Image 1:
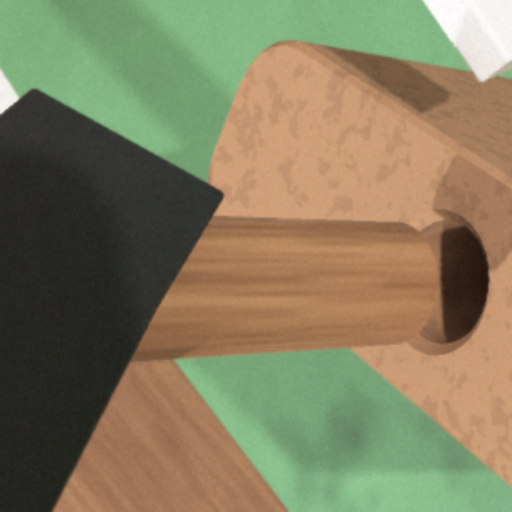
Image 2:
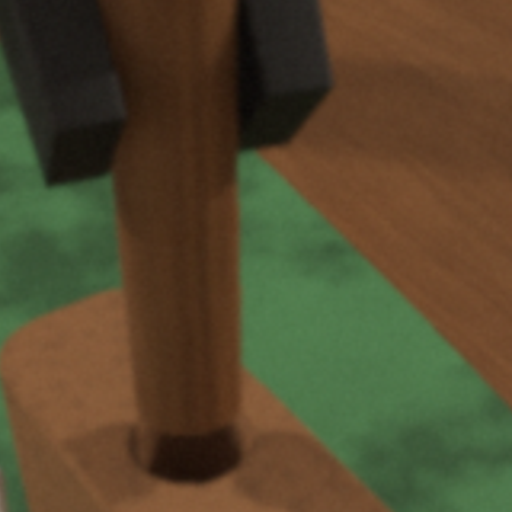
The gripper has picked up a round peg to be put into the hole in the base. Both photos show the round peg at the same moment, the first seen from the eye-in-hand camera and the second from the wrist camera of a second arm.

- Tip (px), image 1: (393, 282)
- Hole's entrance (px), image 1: (435, 281)
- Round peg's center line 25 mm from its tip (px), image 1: (189, 285)
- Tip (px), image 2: (188, 398)
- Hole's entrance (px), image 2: (191, 439)
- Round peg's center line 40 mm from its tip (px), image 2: (169, 80)
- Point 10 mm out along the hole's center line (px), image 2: (187, 375)
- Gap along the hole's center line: 6 mm
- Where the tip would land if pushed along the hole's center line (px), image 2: (191, 438)
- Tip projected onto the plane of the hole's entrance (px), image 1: (436, 282)
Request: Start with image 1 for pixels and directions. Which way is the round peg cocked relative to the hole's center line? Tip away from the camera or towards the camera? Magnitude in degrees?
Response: 0°
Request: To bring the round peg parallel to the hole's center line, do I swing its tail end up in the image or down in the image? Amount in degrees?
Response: 0°
